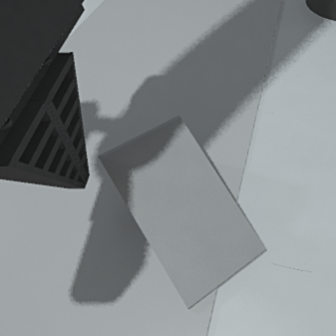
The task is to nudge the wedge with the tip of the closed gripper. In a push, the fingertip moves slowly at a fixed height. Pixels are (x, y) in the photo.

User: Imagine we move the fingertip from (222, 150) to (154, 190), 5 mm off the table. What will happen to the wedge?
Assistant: It slides, and turns counterclockwise by about 40° (seen from above).
